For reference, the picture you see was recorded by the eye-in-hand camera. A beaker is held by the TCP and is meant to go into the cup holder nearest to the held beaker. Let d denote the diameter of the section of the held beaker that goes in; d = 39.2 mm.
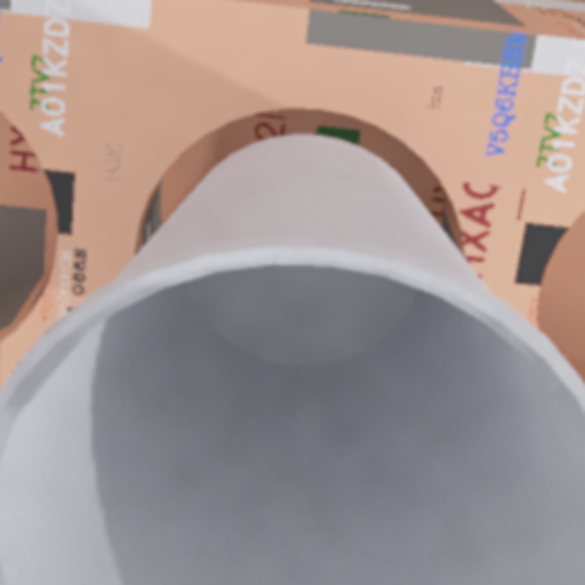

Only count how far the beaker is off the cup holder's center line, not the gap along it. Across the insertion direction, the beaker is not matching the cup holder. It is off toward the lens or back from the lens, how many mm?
Toward the lens, 3.5 mm.
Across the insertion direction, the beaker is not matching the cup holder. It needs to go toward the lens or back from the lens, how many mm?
Back from the lens, 3.5 mm.
